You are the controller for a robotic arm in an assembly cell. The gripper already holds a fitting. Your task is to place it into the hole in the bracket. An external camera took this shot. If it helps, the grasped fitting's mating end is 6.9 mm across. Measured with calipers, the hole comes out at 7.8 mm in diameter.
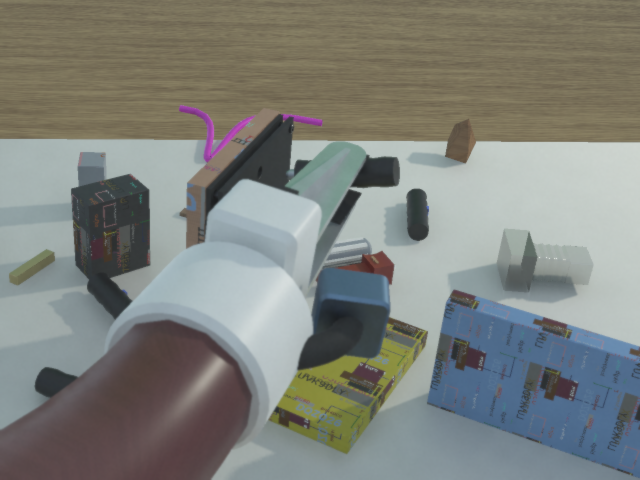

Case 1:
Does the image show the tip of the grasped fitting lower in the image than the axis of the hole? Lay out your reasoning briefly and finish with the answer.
Tip at (287, 175), hole at (259, 172)
Gap along the axis ≈ 18.5 mm
Pushed straight in, it lands at (258, 168)
Its miss has a component of 3.9 px toward the top of the picture
Scale that way ≈ 1.69 px/mm
Offset = 3.9 / 1.69 = 2.3 mm
=> no

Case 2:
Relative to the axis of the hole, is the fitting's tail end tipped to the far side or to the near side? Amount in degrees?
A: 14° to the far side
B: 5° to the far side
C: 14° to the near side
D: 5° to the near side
D

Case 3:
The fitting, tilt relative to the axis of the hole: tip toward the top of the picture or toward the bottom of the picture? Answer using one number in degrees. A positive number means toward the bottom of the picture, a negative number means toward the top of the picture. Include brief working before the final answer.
Tip at (287, 175)
50 mm back along its center line: (369, 172)
If it were straight, that would be at (368, 194)
The difference has a component of 21.6 px toward the top of the picture
At about 1.75 px/mm, that's 21.6 / 1.75 = 12.3 mm
Its tail end leans asin(12.3 / 50) = 14° that way, so its tip points toward the bottom of the picture
=> 14

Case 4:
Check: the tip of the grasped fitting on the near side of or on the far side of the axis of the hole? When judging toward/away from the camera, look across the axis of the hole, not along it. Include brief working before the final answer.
Tip at (287, 175), hole at (259, 172)
Gap along the axis ≈ 18.5 mm
Pushed straight in, it lands at (258, 168)
Its miss has a component of 2.7 px to the near side
Scale that way ≈ 0.52 px/mm
Offset = 2.7 / 0.52 = 5.2 mm
=> near side
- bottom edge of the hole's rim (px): (258, 178)
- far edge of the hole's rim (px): (261, 173)
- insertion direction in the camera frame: [-0.94, -0.24, 0.23]
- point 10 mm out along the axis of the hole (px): (275, 176)
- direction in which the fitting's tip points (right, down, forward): [-0.95, 0.01, 0.31]
